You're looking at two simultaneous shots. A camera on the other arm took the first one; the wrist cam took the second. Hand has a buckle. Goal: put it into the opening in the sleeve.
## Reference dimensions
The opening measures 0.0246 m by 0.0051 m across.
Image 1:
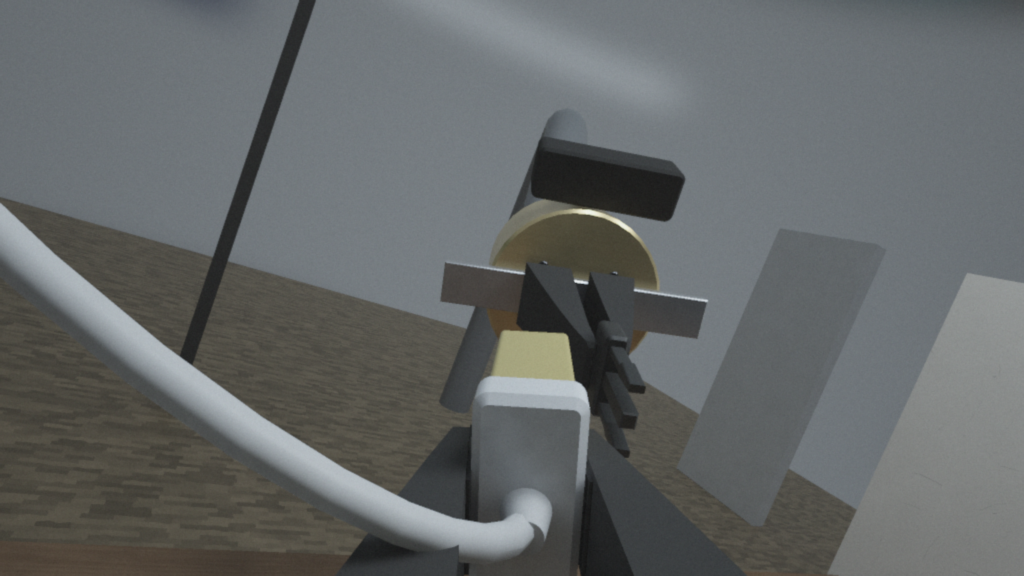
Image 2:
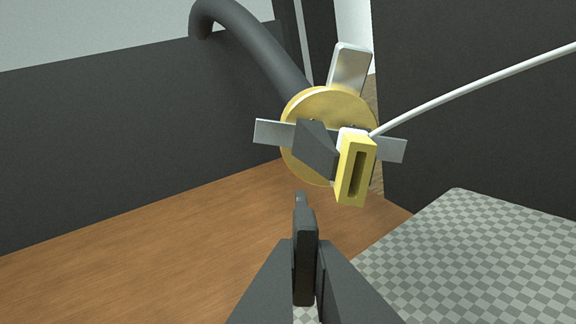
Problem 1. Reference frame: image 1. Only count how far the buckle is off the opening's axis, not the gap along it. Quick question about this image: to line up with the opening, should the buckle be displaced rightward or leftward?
It should be displaced leftward.
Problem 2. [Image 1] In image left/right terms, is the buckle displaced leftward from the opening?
No
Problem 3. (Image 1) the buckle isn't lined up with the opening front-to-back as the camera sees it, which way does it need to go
forward, toward the camera
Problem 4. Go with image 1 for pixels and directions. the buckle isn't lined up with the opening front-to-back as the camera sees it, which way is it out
back, away from the camera
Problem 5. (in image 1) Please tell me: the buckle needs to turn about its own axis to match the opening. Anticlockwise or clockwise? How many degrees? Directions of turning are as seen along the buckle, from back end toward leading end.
7° clockwise
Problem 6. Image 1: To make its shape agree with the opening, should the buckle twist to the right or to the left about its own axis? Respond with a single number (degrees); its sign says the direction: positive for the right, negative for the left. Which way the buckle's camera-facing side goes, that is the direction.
-7
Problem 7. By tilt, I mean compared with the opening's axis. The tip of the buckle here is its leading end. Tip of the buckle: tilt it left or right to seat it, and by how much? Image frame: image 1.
Left by 3°
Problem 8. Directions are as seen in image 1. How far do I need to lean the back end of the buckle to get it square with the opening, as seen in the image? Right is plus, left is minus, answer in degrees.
3°
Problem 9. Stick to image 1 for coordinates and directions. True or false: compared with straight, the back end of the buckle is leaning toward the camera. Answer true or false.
true
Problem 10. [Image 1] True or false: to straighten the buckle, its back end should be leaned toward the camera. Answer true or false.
false
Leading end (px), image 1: [629, 421]
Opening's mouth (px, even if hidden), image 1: [530, 405]
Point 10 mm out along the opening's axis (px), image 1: [531, 387]
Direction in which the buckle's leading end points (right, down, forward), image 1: [0.01, 0.27, -0.96]
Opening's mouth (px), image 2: [356, 175]
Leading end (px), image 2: [299, 213]
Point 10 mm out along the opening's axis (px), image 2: [360, 181]
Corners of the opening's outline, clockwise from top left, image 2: [356, 150], [367, 152], [356, 198], [346, 196]
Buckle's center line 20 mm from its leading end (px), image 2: [301, 234]
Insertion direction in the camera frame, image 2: [0.07, -0.26, 0.96]
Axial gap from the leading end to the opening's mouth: 0.0246 m
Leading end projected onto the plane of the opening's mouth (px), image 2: [300, 193]
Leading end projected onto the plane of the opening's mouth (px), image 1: [647, 474]
